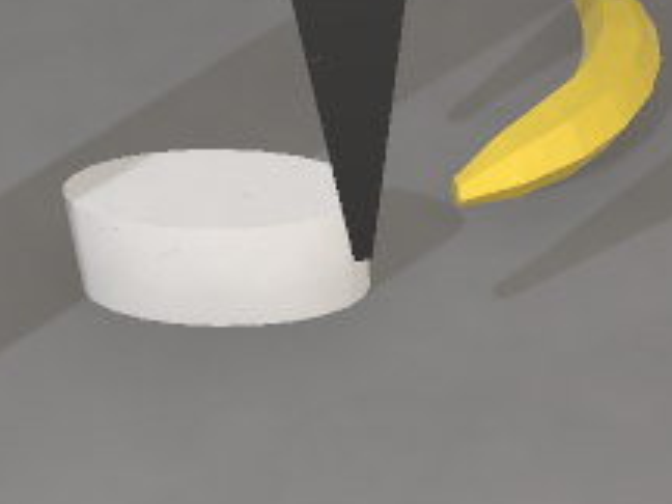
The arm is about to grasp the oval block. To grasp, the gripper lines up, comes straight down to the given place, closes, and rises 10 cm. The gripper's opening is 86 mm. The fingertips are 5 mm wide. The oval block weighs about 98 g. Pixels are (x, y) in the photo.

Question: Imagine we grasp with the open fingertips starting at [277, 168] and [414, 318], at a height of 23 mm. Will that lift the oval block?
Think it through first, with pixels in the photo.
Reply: Way in: clear.
The fingers overlap it by 16 mm from their tips.
They meet a corner or a slope.
That's too steep for friction to hold.
Answer: No
